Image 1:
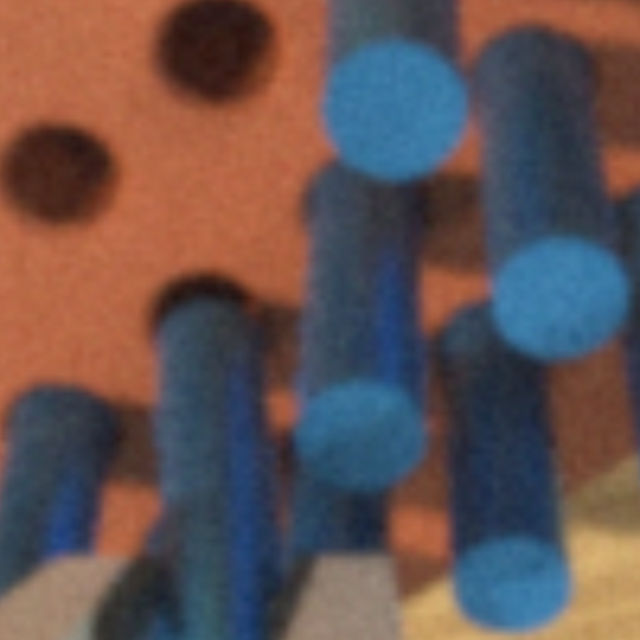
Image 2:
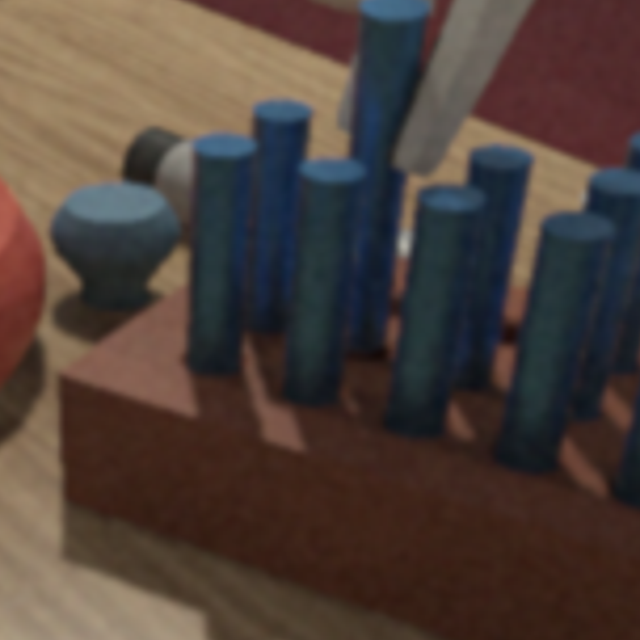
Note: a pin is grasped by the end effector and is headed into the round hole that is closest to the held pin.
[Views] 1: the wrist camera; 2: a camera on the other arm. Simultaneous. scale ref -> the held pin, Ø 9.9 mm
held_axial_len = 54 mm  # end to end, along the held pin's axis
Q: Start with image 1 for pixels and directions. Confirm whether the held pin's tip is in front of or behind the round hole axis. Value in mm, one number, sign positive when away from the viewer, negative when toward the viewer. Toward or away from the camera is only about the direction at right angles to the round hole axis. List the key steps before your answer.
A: Image 1: tip at (211, 346), round hole at (208, 325)
Image 2: tip at (359, 336), round hole at (362, 345)
Let g be the gap along the axis, d the offset away from image 1's camera, and s the offset to the right in image 1
s ≈ 0.5 mm
In image 1 it looks 1.9 mm out along the axis: 0.52 g + 0.85 d = 1.9
In image 2 it looks 1.6 mm out along the axis: 0.9 g - 0.14 d - 0.42 s = 1.6
Solving: g = 2.2 mm, d = 0.9 mm
Answer: +0.9
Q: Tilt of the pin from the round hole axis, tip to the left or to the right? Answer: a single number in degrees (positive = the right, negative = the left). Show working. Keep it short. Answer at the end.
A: Tip at (211, 346)
30 mm back along its center line: (222, 557)
If it were straight, that would be at (186, 541)
The difference has a component of 36.9 px to the right
At about 12.44 px/mm, that's 36.9 / 12.44 = 3.0 mm
Its back end leans asin(3.0 / 30) = 6° that way, so its tip points to the left
Answer: -6
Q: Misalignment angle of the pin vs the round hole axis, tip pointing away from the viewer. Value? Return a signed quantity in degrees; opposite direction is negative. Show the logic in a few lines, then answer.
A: Tip at (211, 346)
30 mm back along its center line: (222, 557)
If it were straight, that would be at (186, 541)
The difference has a component of 12.3 px away from the viewer
At about 9.77 px/mm, that's 12.3 / 9.77 = 1.3 mm
Its back end leans asin(1.3 / 30) = 2° that way, so its tip points toward the viewer
Answer: -2
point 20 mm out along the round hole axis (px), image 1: (193, 446)
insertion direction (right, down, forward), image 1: [-0.05, -0.62, 0.78]
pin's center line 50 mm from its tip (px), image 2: (391, 37)
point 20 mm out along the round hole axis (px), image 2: (376, 233)
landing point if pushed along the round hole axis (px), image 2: (358, 347)
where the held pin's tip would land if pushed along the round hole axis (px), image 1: (212, 334)
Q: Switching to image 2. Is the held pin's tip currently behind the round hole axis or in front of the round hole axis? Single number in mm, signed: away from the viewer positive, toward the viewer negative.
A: -0.7
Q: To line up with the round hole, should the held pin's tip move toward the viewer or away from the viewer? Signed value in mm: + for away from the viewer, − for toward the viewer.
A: +0.7
